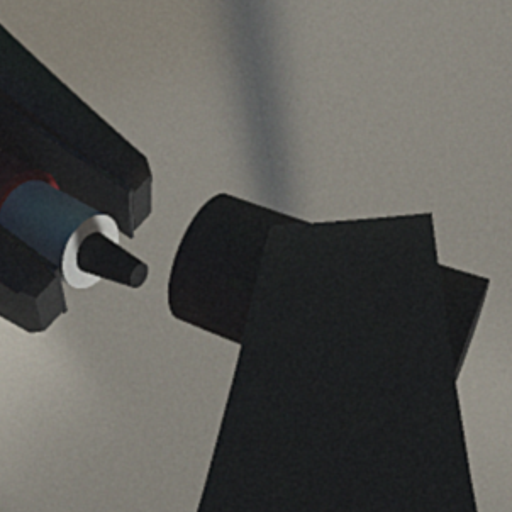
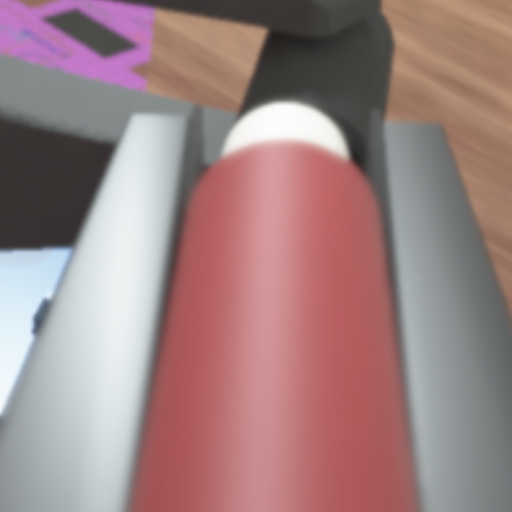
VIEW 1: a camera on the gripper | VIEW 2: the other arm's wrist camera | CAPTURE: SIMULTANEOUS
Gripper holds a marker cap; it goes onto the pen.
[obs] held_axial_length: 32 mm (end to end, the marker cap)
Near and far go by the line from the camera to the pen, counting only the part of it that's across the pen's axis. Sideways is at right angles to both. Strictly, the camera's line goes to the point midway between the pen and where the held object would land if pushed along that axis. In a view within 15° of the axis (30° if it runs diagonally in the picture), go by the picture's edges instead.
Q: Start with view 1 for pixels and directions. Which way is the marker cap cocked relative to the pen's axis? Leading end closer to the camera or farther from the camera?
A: closer
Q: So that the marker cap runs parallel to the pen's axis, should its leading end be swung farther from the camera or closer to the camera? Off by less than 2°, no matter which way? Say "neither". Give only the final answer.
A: farther
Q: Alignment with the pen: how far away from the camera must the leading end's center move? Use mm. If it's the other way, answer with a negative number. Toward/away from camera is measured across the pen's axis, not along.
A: 7.4
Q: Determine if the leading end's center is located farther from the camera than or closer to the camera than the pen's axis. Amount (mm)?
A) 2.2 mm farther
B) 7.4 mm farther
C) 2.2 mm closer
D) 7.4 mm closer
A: D
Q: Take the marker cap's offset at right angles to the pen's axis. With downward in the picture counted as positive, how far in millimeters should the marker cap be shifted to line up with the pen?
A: +5.4 mm
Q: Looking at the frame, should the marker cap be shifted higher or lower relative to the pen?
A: Lower
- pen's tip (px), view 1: (139, 275)
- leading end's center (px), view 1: (201, 255)
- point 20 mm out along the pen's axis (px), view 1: (268, 334)
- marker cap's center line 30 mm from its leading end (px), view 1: (450, 343)
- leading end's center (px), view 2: (299, 175)
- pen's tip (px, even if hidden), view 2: (286, 129)
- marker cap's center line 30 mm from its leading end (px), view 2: (328, 52)
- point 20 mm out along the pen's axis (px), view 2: (288, 64)
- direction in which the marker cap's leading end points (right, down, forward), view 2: [-0.10, 0.36, -0.93]
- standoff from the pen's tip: 11.5 mm
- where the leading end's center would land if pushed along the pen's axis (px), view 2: (299, 221)
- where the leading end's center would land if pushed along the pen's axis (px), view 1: (127, 223)
